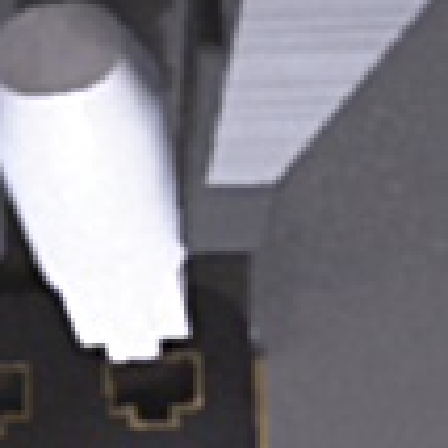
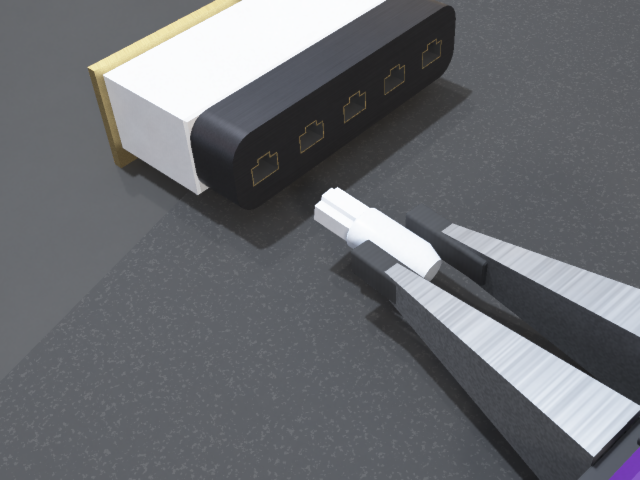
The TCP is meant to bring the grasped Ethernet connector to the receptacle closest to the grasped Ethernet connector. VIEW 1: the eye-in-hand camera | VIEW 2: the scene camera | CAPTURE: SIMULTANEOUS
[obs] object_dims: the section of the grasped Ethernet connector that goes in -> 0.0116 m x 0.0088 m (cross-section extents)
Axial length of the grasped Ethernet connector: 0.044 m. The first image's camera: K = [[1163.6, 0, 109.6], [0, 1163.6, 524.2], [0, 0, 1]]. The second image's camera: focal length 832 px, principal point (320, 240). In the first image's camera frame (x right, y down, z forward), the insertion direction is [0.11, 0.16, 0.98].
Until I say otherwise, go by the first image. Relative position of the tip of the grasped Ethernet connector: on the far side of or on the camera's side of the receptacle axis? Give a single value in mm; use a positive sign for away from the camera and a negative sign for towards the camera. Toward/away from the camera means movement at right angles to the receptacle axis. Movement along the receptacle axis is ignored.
-0.2
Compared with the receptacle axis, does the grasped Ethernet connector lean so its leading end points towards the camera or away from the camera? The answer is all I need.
towards
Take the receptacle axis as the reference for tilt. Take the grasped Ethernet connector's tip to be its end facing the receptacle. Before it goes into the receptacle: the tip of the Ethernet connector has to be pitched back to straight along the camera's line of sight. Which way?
Away from the lens
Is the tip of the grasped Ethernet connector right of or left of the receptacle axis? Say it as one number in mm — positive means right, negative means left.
0.1
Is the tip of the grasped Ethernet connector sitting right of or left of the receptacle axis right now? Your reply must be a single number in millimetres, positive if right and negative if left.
0.1
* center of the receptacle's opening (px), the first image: (153, 382)
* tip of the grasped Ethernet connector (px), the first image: (134, 313)
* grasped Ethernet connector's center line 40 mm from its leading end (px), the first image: (66, 81)
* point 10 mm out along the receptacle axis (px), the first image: (147, 361)
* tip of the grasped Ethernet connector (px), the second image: (325, 203)
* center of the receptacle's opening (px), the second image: (265, 169)
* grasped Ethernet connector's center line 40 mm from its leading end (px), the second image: (422, 266)
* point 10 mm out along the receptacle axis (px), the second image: (285, 180)
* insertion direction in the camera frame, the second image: [-0.73, -0.44, 0.52]
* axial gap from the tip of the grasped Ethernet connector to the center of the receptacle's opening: 28.9 mm
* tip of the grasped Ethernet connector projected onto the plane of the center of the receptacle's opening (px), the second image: (265, 168)
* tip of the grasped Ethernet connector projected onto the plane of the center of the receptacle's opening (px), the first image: (153, 384)
